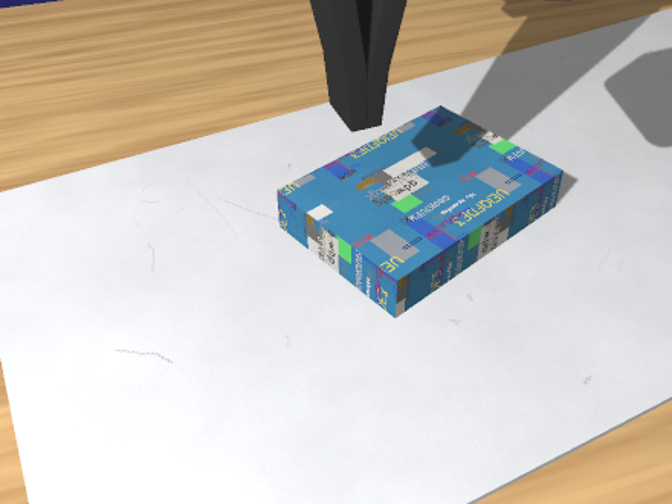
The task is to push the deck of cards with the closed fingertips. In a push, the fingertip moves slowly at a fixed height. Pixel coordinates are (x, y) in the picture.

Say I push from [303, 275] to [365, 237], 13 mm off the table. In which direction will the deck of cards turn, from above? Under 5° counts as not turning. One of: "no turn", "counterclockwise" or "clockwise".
no turn
